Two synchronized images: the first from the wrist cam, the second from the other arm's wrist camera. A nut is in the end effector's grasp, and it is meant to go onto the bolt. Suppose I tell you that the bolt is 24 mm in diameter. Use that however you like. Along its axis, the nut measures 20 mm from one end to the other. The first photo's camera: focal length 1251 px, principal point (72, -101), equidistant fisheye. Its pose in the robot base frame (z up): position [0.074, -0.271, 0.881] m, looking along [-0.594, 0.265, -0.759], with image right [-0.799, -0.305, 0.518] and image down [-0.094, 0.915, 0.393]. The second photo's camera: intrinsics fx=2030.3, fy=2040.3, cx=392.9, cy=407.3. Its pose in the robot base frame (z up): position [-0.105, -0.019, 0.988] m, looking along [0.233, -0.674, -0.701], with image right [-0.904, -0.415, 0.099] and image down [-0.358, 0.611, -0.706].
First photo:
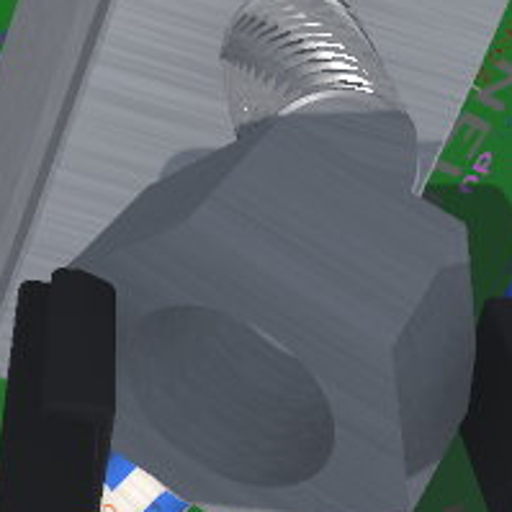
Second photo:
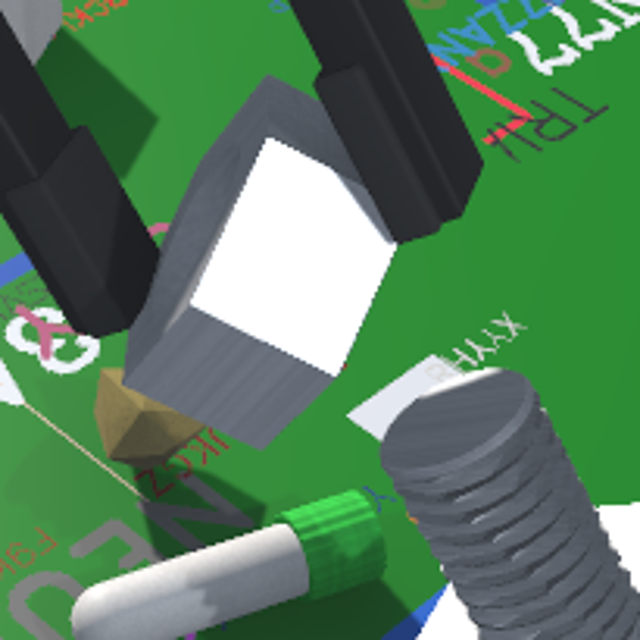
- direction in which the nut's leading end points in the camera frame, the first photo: [0.56, -0.35, 0.75]
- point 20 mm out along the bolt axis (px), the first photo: (362, 253)
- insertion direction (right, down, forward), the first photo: [0.03, -0.27, 0.96]
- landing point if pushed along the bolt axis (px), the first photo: (286, 185)
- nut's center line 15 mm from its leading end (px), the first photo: (250, 368)
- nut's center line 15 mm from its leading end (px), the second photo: (232, 246)
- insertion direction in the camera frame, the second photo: [0.44, 0.78, 0.44]
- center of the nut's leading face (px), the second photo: (333, 297)
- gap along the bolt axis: 23.6 mm
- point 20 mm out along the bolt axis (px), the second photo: (389, 298)
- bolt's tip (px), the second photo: (453, 417)
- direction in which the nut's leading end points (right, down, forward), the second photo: [0.86, 0.42, 0.29]
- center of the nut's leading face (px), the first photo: (312, 285)
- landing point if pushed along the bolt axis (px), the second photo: (410, 437)
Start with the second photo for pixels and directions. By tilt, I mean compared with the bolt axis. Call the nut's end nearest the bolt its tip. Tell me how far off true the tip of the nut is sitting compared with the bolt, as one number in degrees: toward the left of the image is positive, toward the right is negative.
-33°
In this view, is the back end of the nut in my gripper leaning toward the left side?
Yes
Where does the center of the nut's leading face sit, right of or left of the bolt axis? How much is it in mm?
left, 6.4 mm
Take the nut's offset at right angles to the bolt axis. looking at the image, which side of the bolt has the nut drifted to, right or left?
left
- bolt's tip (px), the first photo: (335, 172)
